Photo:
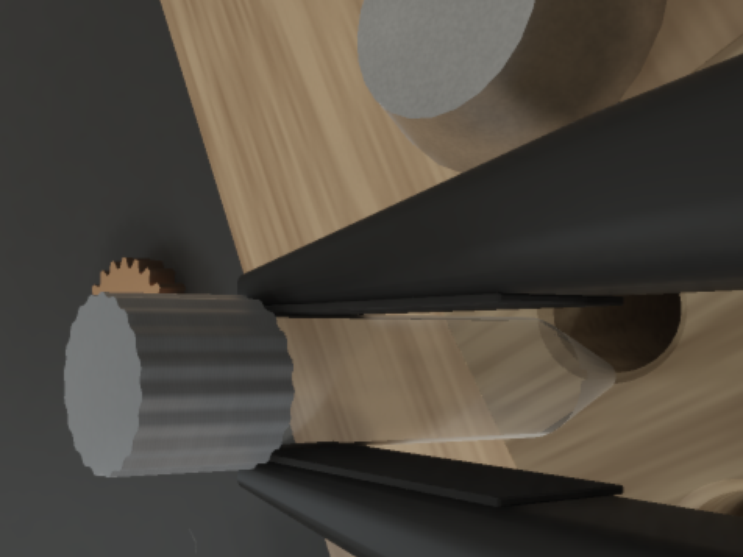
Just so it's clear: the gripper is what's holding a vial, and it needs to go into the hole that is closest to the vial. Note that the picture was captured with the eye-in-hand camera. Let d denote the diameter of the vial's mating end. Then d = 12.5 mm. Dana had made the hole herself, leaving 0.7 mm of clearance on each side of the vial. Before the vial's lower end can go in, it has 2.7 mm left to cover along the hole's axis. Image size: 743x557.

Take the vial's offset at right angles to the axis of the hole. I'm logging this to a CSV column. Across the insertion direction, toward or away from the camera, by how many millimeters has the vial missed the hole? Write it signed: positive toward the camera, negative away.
1.2

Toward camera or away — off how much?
1.2 mm toward the camera.

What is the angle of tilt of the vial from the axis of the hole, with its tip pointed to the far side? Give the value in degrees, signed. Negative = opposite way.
-4

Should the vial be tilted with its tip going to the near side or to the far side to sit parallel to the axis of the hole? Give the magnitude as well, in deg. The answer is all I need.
far side, 4 degrees

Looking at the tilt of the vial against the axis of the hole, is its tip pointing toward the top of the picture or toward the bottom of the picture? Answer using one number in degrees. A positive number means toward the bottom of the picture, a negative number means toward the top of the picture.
0

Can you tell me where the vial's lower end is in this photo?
(601, 375)

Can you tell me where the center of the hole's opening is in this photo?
(606, 310)

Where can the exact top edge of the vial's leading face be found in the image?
(601, 361)

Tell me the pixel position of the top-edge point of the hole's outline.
(606, 248)

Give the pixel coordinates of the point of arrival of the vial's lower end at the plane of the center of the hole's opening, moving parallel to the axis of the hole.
(617, 375)
